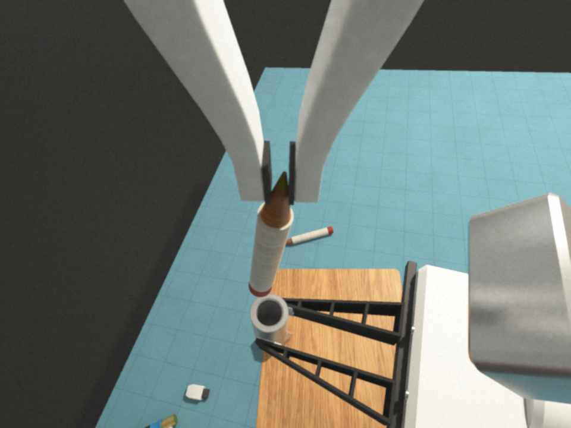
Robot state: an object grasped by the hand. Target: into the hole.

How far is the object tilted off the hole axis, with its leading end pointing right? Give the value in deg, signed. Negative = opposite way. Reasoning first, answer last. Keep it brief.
Leading end at [260, 286]
50 mm back along its center line: [269, 244]
If it were straight, that would be at [255, 244]
The difference has a component of 13.8 px right
At about 2.48 px/mm, that's 13.8 / 2.48 = 5.6 mm
Its back end leans asin(5.6 / 50) = 6° that way, so its leading end points left
Answer: -6

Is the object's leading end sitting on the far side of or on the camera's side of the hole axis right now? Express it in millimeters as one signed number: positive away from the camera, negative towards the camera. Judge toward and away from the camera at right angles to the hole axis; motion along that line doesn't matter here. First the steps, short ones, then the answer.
Leading end at [260, 286], hole at [269, 312]
Gap along the axis ≈ 17.9 mm
Pushed straight in, it lands at [261, 296]
Its miss has a component of 16.2 px away from the camera
Scale that way ≈ 1.72 px/mm
Offset = 16.2 / 1.72 = 9.4 mm
Answer: 9.4

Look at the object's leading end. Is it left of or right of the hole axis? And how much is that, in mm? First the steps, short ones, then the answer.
Leading end at [260, 286], hole at [269, 312]
Gap along the axis ≈ 17.9 mm
Pushed straight in, it lands at [261, 296]
Its miss has a component of 6.3 px left
Scale that way ≈ 1.74 px/mm
Offset = 6.3 / 1.74 = 3.6 mm
Answer: 3.6 mm left

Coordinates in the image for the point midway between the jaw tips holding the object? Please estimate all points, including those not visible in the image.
[280, 192]

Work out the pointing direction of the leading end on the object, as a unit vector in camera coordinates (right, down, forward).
[-0.14, 0.53, 0.84]
